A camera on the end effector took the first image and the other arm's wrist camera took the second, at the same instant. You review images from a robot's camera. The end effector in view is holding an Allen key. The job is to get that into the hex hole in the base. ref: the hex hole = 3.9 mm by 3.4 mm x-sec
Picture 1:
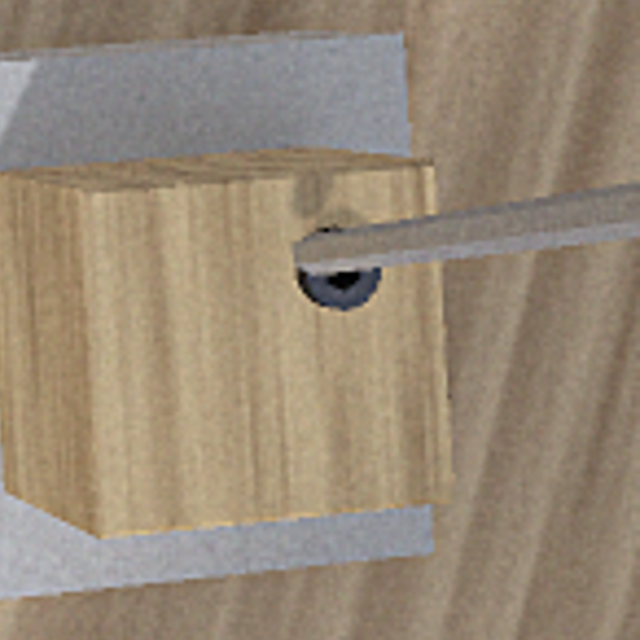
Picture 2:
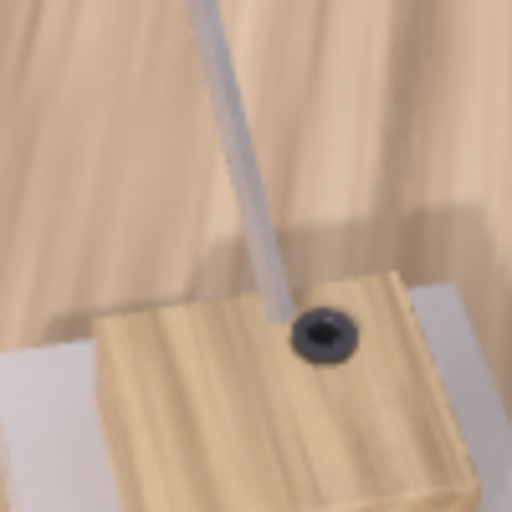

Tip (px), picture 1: (309, 255)
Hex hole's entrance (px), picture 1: (344, 269)
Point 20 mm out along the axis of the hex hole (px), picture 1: (540, 310)
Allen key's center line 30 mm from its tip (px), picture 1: (533, 224)
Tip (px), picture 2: (280, 316)
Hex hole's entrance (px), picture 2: (324, 332)
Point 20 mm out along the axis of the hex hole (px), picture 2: (333, 199)
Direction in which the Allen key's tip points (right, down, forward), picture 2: [0.21, 0.82, 0.53]
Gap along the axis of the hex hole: 1.5 mm
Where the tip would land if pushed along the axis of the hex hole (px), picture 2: (280, 326)
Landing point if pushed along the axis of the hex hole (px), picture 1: (296, 252)
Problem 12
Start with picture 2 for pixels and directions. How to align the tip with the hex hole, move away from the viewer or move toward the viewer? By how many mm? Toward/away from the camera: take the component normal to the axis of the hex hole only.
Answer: Toward, 0.6 mm
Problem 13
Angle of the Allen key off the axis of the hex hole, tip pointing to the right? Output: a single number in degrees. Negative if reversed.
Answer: 14
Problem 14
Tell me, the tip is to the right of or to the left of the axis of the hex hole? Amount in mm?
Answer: Left, 4.8 mm
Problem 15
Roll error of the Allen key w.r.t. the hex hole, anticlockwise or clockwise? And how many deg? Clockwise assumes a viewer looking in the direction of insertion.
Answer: Unclear from this view: probably between 26° clockwise and 3° anticlockwise. A closer look or another angle would help.
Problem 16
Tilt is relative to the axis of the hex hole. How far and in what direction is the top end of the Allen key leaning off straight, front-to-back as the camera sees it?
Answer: 10° away from the camera
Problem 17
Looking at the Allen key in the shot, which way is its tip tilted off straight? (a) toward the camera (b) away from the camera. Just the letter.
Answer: a
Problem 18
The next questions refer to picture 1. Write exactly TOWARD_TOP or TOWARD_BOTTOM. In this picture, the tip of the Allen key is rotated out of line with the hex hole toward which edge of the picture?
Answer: TOWARD_BOTTOM
